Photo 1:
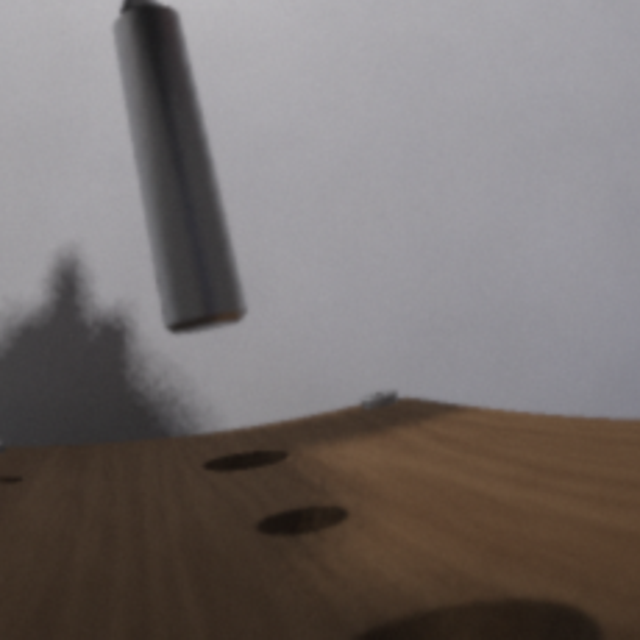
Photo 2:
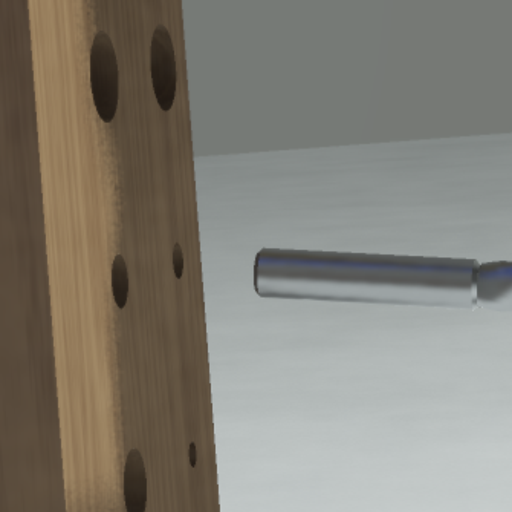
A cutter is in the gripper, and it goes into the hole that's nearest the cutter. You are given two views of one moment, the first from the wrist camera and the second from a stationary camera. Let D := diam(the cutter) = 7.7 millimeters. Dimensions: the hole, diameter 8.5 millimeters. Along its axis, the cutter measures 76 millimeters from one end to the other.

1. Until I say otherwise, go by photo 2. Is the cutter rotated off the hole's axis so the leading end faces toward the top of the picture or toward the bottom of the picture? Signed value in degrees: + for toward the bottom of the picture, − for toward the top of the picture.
-5
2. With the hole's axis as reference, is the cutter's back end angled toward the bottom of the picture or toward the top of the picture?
Down
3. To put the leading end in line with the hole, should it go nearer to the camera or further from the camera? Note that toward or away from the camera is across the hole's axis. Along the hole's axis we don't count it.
Nearer
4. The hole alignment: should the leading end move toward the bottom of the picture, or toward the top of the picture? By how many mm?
Down, 1 mm
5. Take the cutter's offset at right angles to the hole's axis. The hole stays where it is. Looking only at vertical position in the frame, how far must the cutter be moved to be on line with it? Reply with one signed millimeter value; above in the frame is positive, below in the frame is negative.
-1 mm
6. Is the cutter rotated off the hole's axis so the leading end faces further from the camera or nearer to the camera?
Nearer
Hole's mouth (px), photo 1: (302, 520)
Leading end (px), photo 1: (207, 327)
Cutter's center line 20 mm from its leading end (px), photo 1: (168, 133)
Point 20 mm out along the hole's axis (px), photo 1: (277, 321)
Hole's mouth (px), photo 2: (119, 281)
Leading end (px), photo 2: (257, 272)
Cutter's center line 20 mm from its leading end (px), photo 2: (386, 279)
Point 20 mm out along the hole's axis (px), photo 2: (244, 276)
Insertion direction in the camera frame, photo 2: [-0.91, 0.07, 0.40]
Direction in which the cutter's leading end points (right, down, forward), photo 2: [-0.94, -0.02, 0.34]
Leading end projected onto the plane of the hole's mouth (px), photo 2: (132, 277)
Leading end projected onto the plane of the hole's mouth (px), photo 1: (232, 533)
